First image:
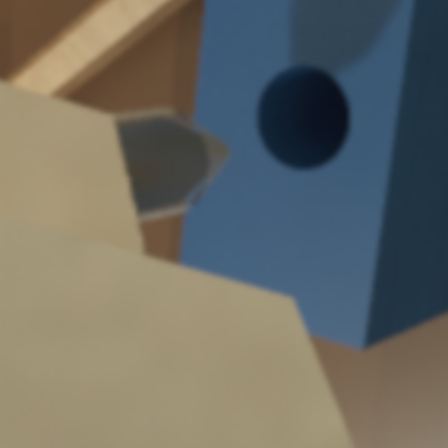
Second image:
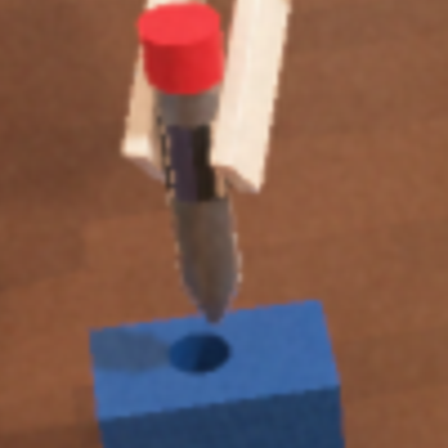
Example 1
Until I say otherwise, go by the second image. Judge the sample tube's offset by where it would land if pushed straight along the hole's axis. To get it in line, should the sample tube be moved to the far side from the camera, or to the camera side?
To the far side from the camera, 3.8 mm.
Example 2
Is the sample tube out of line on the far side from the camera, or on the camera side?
On the camera side, 3.8 mm.
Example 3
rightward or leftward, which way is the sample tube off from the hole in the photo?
rightward
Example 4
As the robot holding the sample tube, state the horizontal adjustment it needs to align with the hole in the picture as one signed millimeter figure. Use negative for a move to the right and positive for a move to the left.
+3.9 mm
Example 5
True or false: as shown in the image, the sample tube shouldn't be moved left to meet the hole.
False
